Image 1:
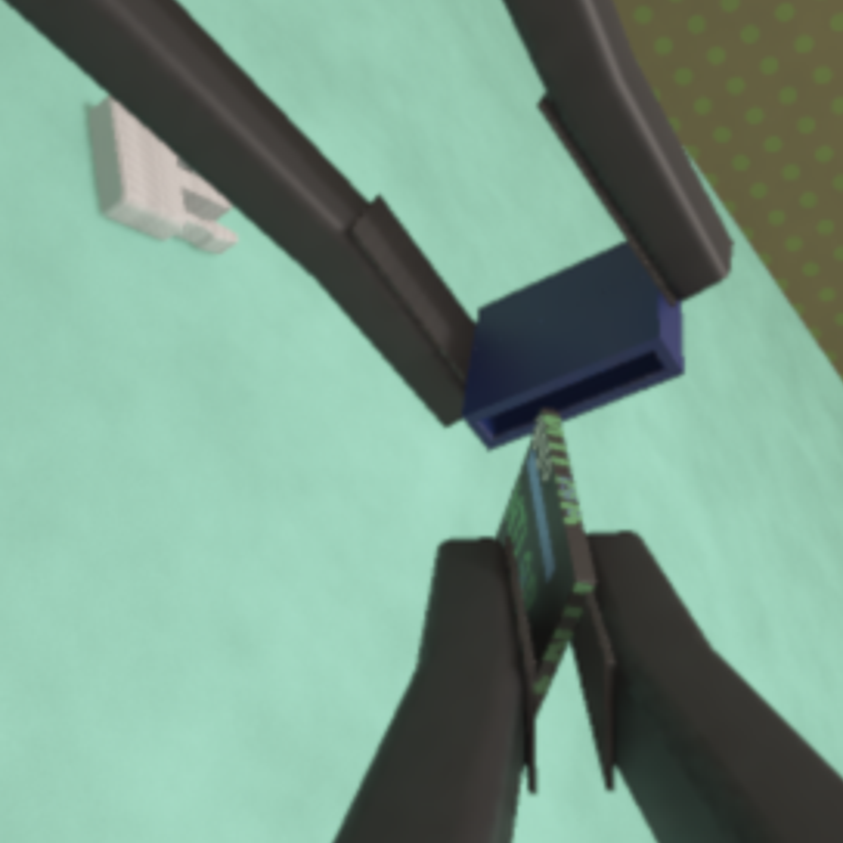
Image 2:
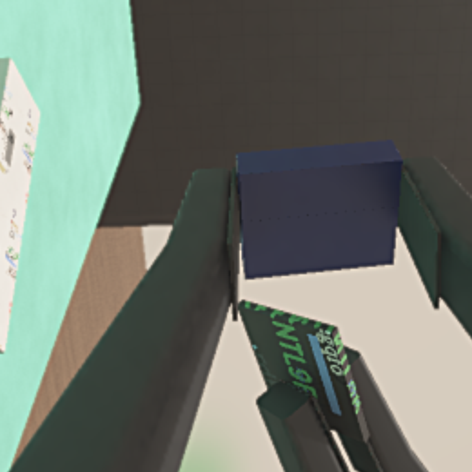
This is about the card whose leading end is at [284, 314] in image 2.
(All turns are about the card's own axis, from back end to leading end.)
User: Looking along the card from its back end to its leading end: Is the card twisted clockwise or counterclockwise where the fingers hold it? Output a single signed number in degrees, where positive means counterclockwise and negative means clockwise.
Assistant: -18
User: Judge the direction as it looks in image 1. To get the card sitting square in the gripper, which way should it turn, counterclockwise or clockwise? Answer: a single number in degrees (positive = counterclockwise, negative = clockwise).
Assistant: 18
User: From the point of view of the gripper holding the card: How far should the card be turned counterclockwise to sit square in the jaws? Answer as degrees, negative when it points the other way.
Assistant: 18
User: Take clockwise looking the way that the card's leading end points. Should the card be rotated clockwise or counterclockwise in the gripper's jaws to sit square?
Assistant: Counterclockwise
